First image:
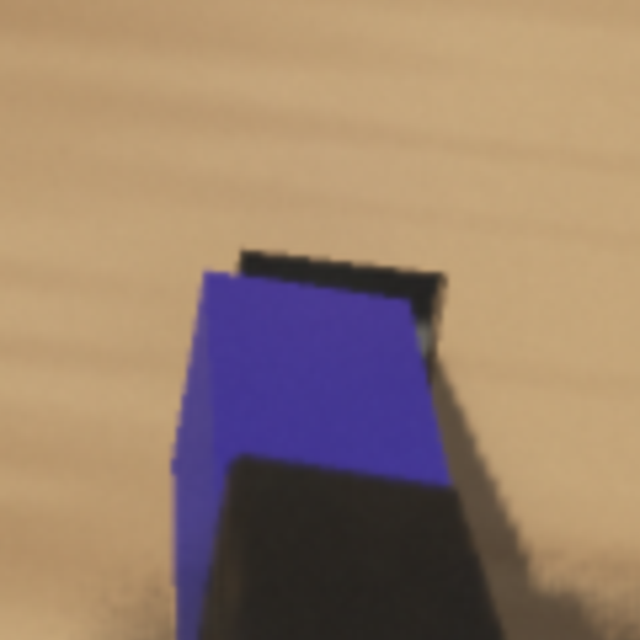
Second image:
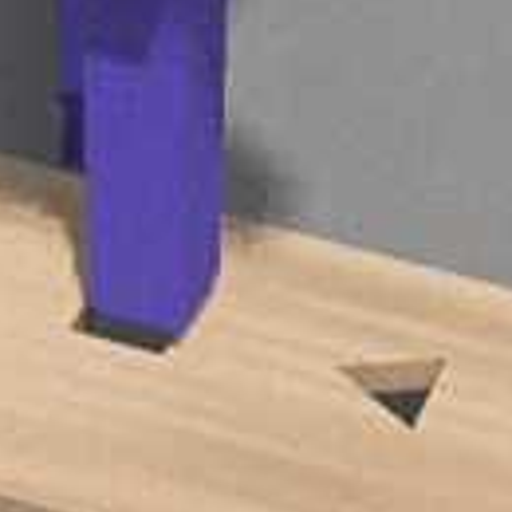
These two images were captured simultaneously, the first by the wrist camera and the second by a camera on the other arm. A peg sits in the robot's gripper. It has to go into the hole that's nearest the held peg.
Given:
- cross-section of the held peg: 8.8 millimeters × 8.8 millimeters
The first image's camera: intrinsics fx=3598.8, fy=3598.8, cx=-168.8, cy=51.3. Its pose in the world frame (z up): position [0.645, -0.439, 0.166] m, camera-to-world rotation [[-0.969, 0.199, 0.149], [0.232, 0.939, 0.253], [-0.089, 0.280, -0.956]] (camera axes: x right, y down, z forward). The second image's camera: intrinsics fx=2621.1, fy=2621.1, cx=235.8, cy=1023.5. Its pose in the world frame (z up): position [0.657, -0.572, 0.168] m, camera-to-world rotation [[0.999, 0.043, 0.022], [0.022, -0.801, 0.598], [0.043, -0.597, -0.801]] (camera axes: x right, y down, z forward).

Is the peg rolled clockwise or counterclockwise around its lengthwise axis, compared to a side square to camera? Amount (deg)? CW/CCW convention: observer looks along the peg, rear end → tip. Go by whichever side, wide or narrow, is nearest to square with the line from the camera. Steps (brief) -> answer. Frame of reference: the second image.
Across its tip, its midline runs from (109, 276) to (200, 303)
Square to the camera, that would run from (104, 289) to (204, 290)
So it's rolled about 23° clockwise
Final answer: clockwise, 23 deg

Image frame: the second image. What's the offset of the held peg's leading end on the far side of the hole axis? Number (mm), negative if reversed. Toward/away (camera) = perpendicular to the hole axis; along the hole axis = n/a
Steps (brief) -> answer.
The second image: tip at (154, 289), hole at (133, 312)
The first image: tip at (289, 381), hole at (330, 358)
Let g be the gap along the axis, d the offset away from the second image's camera, and s the offset to the right in the second image
s ≈ 1.8 mm
In the second image it looks 2.0 mm out along the axis: 0.79 g + 0.62 d = 2.0
In the first image it looks 0.8 mm out along the axis: 0.36 g + 0.93 d + 0.11 s = 0.8
Solving: g = 2.9 mm, d = -0.5 mm
Final answer: -0.5

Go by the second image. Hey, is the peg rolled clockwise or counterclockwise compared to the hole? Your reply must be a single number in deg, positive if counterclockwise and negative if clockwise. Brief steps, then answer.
Across its tip, its midline runs from (109, 276) to (200, 303)
Matched to the hole, that would run from (108, 277) to (201, 302)
So it's rolled about 2° clockwise
Final answer: -2
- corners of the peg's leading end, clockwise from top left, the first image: (204, 269), (409, 301), (373, 492), (171, 460)
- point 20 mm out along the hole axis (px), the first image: (353, 547)
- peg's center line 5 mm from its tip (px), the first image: (294, 422)
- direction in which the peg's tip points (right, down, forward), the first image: [0.08, -0.25, 0.96]
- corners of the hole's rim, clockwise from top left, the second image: (105, 270), (198, 295), (162, 355), (67, 329)
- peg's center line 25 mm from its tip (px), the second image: (155, 39)
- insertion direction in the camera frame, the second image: [-0.04, 0.60, 0.80]
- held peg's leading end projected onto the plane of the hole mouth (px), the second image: (153, 316)
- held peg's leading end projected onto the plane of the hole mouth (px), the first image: (287, 356)

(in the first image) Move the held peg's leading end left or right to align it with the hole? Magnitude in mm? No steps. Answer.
right, 1.8 mm
